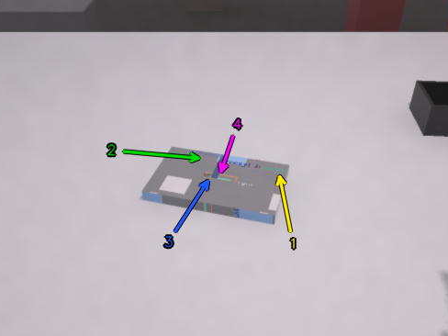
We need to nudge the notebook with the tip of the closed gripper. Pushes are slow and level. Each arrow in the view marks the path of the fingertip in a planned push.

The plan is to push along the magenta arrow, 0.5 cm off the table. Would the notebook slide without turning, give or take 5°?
Yes
